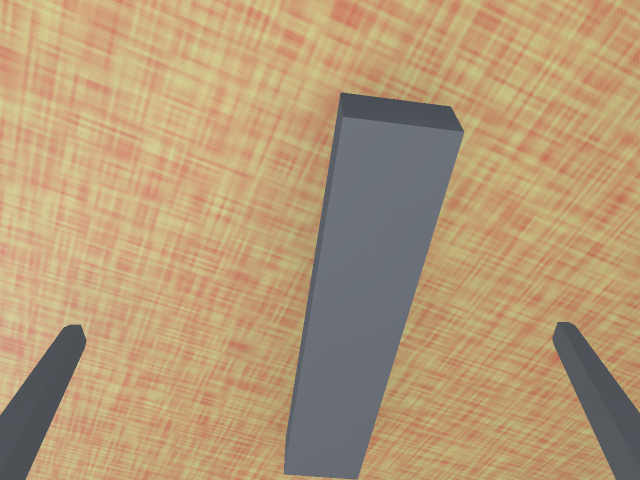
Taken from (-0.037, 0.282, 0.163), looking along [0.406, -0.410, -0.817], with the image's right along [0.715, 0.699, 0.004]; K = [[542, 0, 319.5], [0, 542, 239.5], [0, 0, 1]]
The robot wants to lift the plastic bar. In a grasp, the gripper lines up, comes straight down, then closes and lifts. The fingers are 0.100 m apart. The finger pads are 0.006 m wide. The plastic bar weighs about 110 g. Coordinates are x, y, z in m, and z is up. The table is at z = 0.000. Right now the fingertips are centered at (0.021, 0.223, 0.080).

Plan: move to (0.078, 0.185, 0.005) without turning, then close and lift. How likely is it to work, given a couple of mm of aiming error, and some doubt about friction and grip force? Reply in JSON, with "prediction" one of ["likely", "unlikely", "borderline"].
{"prediction": "likely"}
